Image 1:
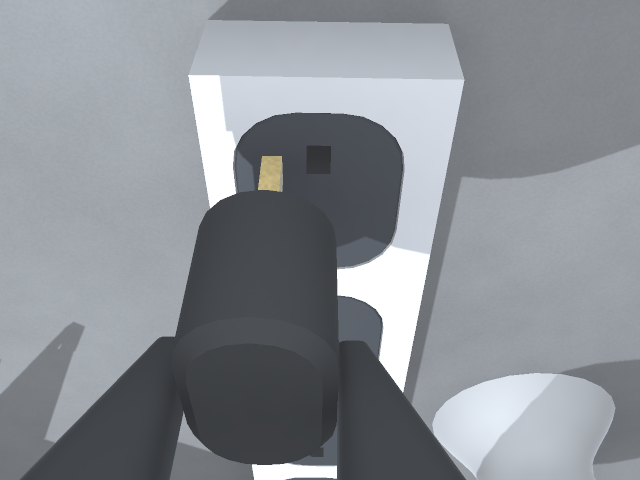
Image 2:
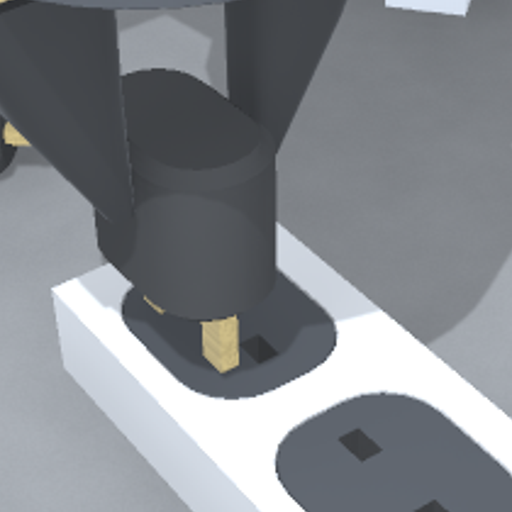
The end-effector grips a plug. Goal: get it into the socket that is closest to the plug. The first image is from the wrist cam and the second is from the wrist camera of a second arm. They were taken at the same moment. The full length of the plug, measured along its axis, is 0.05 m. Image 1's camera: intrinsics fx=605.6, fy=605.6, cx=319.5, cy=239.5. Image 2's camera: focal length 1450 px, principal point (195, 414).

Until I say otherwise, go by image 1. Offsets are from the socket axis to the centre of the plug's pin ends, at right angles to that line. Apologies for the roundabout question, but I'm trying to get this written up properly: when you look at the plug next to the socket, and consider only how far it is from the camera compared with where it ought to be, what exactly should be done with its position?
Move it closer to the camera
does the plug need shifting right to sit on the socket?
yes
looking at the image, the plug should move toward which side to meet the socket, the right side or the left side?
the right side
